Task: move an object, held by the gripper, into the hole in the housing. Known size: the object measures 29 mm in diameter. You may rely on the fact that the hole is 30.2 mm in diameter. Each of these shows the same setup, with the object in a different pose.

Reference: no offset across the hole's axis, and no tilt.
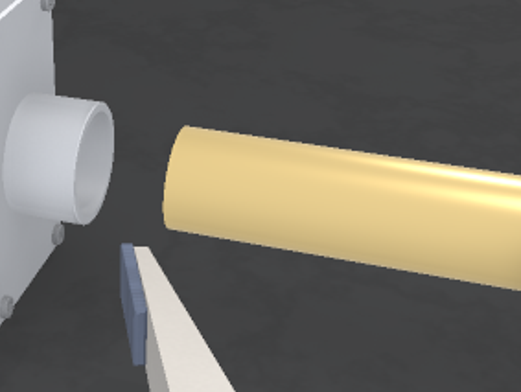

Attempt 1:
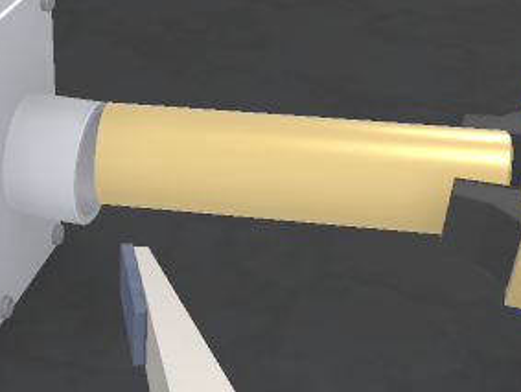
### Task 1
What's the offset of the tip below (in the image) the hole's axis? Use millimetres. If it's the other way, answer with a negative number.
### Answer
-3.6
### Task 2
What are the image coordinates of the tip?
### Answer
(105, 153)
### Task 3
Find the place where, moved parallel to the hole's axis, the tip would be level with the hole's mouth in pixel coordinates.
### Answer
(99, 152)
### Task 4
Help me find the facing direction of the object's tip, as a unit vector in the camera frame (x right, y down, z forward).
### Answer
[-0.98, -0.11, 0.18]

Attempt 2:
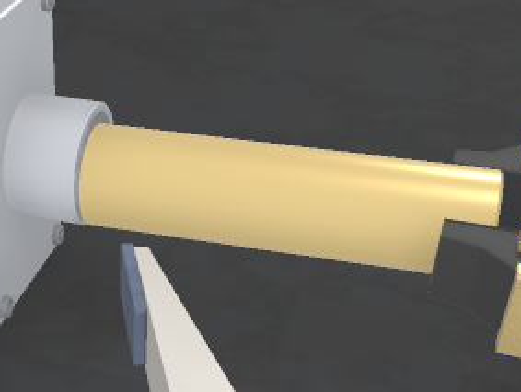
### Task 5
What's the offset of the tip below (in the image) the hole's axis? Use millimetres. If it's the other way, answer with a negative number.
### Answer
2.7
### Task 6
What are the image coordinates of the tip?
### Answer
(95, 174)
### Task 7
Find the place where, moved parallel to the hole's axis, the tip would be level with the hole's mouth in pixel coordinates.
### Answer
(92, 174)
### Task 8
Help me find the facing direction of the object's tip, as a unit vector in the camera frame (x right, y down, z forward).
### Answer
[-0.95, -0.17, 0.25]

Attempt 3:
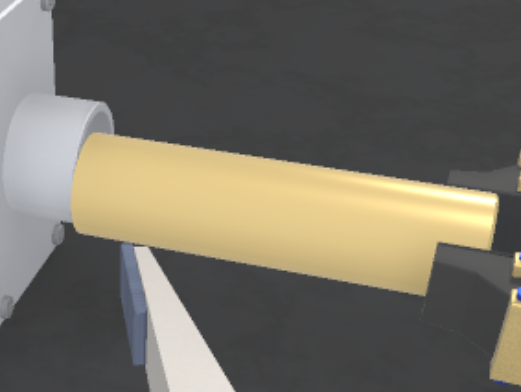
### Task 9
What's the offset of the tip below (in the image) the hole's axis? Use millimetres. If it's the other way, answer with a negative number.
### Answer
5.5
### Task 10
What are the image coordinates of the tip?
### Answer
(89, 183)
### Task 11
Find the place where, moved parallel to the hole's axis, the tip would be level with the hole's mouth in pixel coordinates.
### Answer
(88, 183)
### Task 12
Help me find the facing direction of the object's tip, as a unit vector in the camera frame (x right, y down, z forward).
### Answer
[-0.94, -0.20, 0.26]

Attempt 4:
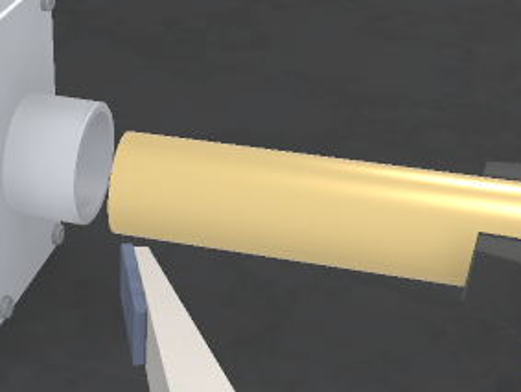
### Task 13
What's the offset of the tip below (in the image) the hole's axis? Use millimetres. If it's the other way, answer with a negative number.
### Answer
3.8
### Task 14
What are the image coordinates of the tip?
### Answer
(122, 182)
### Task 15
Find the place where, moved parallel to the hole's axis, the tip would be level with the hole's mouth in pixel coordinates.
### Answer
(91, 177)
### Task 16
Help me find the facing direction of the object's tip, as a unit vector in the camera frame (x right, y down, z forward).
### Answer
[-0.96, -0.17, 0.22]

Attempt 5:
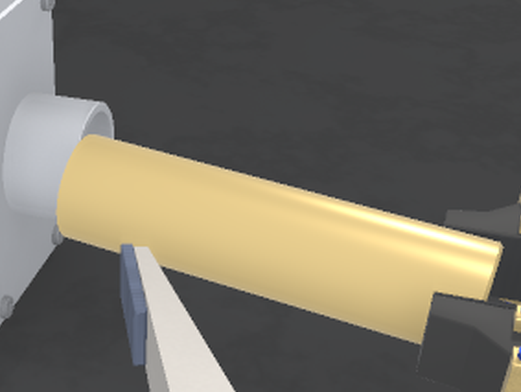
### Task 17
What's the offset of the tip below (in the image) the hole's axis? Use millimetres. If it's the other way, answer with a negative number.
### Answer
6.6
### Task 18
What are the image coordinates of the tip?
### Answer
(80, 186)
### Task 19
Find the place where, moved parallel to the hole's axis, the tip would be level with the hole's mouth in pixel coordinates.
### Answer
(74, 185)
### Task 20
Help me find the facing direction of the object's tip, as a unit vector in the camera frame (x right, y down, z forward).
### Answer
[-0.90, -0.30, 0.30]

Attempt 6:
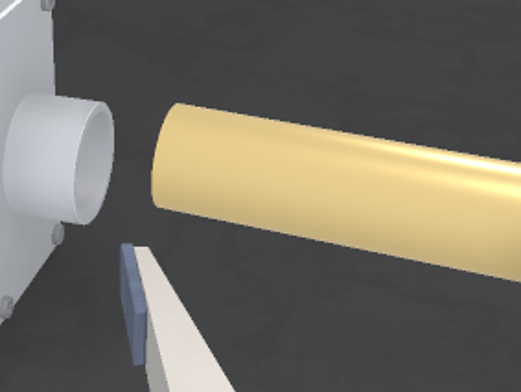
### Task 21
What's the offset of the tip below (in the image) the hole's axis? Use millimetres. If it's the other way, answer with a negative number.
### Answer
-5.6
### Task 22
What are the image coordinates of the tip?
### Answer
(168, 155)
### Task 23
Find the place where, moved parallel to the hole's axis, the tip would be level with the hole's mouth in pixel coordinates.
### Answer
(94, 144)
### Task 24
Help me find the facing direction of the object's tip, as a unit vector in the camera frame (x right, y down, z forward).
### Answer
[-0.93, -0.23, 0.28]

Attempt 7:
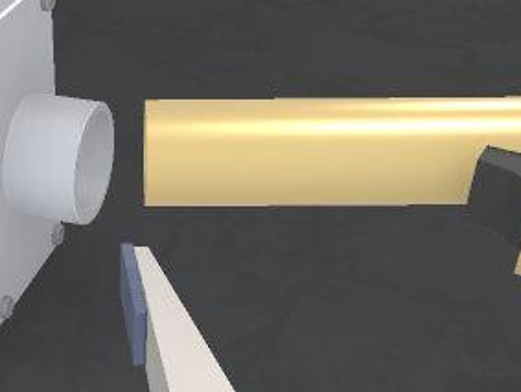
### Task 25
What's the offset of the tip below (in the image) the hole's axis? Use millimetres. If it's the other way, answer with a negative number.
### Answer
-5.2
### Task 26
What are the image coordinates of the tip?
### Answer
(144, 153)
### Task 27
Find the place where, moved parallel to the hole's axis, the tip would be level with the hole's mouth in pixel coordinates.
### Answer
(90, 145)
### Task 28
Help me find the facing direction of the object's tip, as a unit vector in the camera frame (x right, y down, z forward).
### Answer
[-1.00, 0.00, 0.01]
